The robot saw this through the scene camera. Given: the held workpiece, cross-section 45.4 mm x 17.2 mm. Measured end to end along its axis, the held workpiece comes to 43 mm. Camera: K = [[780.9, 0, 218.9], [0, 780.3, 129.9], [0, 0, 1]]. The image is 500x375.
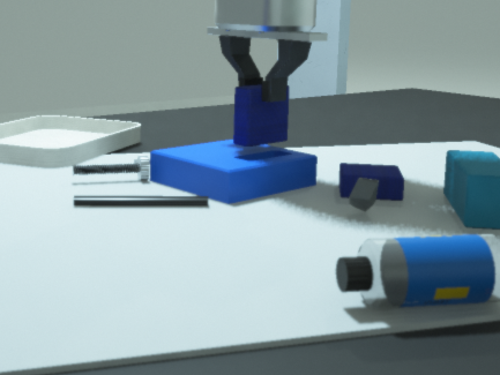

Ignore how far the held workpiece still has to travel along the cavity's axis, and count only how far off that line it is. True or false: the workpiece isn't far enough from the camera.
False
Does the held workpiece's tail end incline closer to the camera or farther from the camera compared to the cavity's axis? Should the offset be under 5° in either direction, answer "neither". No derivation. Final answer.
neither
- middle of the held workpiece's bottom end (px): (260, 142)
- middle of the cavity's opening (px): (263, 155)
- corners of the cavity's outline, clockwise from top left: (231, 157), (276, 149), (294, 153), (250, 161)
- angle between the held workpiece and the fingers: 0°
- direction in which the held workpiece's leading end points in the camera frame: [-0.02, 0.99, 0.16]
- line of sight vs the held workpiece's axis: 80°
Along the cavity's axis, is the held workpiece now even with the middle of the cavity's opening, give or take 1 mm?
no
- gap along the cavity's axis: 5.4 mm
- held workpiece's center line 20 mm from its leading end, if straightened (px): (261, 116)
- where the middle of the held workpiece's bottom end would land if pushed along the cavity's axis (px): (260, 149)
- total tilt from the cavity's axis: 0°
